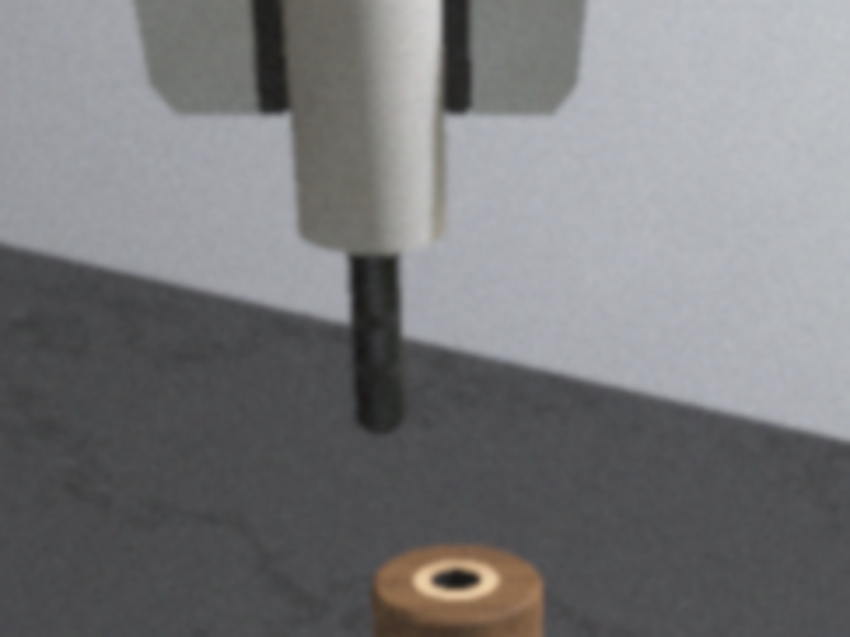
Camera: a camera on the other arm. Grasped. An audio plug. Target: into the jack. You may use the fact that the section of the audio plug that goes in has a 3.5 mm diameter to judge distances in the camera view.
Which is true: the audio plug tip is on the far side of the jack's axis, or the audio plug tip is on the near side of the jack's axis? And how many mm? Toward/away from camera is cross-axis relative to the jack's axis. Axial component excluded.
0.8 mm to the far side
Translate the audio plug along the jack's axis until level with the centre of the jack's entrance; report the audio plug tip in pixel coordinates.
(387, 577)
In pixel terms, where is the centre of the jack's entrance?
(456, 580)
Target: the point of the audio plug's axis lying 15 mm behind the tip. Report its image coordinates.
(371, 212)
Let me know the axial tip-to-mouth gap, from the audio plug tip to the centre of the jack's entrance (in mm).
11.6
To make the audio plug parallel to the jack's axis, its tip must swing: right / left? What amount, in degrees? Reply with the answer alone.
0°
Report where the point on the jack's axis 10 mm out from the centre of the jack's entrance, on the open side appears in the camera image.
(453, 451)
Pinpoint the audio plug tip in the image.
(380, 426)
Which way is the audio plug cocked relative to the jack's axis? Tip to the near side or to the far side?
Far side
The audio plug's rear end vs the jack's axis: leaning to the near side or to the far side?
Near side
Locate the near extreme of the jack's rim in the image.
(456, 592)
